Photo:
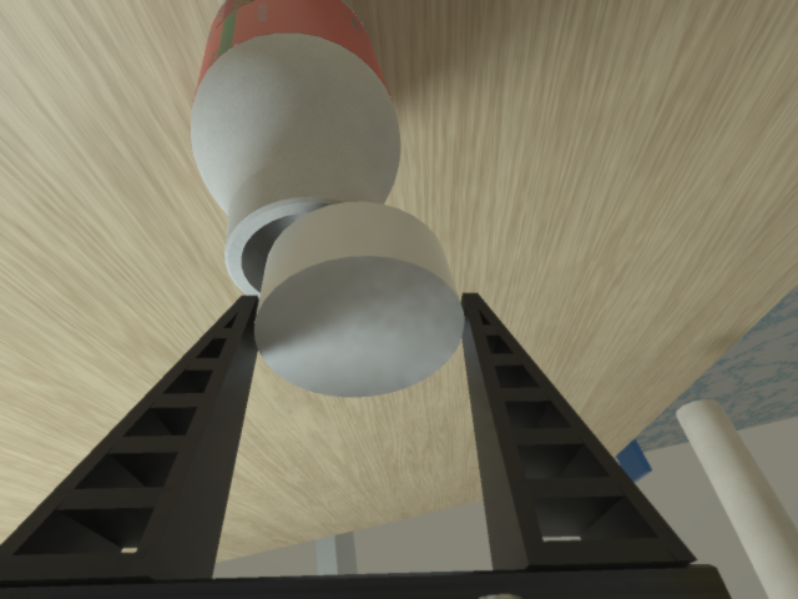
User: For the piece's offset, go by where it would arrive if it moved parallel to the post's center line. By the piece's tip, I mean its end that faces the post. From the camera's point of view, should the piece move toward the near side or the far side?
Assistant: Toward the near side.

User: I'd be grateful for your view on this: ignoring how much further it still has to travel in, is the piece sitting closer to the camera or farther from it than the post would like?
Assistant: farther

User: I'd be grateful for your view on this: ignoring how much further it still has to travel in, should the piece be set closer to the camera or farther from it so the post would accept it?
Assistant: closer

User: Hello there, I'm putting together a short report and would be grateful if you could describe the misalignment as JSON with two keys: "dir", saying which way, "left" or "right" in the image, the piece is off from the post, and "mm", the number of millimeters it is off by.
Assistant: {"dir": "right", "mm": 11}

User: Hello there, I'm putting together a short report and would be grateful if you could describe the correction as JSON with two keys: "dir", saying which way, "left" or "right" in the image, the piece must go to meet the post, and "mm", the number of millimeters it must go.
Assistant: {"dir": "left", "mm": 11}

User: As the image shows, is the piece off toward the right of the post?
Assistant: Yes

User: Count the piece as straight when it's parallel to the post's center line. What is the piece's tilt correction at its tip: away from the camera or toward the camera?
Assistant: The tip needs 8° toward the camera.

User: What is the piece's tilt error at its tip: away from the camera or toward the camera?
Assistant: The tip is off by 8° away from the camera.

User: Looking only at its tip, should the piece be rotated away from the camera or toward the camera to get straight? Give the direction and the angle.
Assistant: Toward the camera, 8°

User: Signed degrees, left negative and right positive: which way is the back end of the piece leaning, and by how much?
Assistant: -4°

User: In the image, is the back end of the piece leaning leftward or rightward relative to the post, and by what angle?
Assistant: Leftward, 4°
